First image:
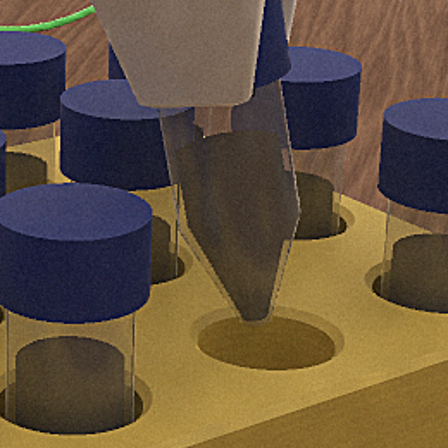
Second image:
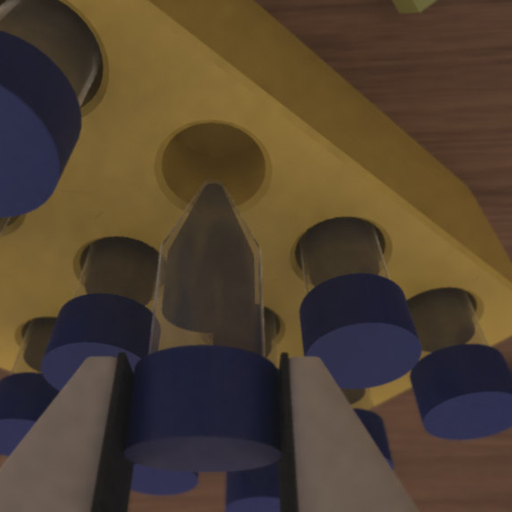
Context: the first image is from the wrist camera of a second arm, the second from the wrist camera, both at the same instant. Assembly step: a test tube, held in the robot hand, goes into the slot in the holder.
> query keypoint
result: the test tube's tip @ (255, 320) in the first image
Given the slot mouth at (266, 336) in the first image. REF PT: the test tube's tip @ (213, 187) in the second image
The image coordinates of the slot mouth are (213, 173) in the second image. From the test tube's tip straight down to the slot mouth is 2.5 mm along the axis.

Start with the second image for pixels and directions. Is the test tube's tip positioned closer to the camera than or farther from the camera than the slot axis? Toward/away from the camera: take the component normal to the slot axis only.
Farther
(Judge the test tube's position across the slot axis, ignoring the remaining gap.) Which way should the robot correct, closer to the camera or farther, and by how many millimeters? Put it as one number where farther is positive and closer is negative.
-1.8 mm
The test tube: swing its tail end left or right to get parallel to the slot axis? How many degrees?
Left, 1°
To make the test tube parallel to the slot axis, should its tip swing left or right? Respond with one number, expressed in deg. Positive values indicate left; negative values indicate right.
-1
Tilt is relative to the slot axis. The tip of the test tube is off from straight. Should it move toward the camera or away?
away
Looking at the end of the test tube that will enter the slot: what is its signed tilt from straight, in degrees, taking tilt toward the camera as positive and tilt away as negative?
12°
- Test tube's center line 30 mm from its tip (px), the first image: (227, 147)
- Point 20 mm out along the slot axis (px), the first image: (273, 222)
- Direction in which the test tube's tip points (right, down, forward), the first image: [0.20, 0.93, 0.31]
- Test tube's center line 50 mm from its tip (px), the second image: (204, 427)
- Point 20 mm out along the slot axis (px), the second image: (208, 235)
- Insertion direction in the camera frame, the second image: [0.00, -0.69, 0.73]
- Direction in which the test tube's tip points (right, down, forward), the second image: [0.00, -0.82, 0.57]
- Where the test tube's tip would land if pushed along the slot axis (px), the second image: (214, 180)
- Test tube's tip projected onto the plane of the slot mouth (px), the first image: (255, 334)
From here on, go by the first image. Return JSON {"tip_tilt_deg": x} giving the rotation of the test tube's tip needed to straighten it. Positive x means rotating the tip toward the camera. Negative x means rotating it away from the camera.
{"tip_tilt_deg": -2}
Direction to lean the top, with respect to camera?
Toward the camera.
